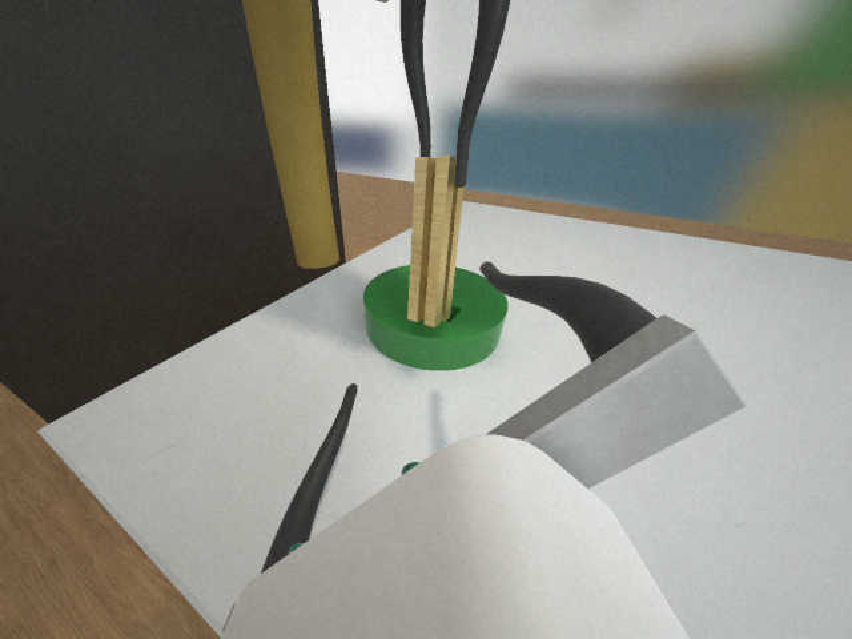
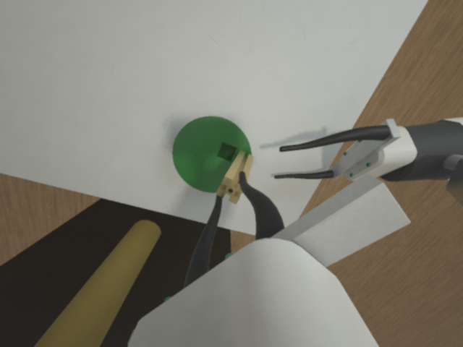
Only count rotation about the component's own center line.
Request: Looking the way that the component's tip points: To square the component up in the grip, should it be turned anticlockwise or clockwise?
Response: clockwise
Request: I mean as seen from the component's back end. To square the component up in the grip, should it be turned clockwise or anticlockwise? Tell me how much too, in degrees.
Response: clockwise, 19 degrees
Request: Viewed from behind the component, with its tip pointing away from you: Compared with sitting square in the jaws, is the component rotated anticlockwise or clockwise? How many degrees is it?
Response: anticlockwise, 19 degrees
